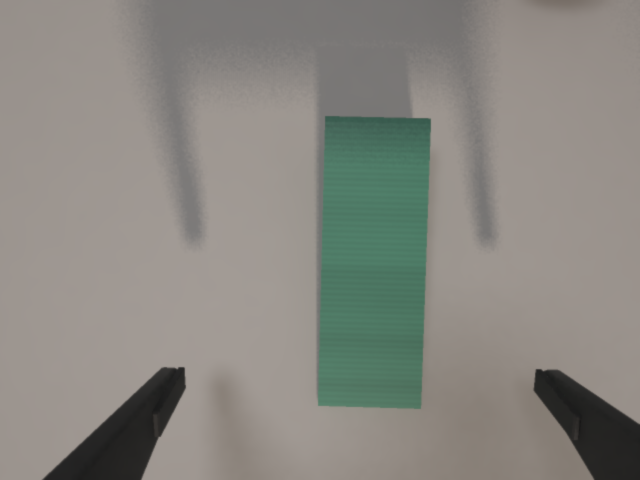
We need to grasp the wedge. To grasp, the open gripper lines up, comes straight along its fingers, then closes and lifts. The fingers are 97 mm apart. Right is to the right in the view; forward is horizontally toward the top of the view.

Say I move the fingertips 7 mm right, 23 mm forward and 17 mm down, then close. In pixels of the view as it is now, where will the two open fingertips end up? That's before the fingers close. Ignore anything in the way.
(226, 301) and (529, 303)

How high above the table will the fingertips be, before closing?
18 mm

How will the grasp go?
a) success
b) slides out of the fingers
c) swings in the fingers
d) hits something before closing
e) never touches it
e
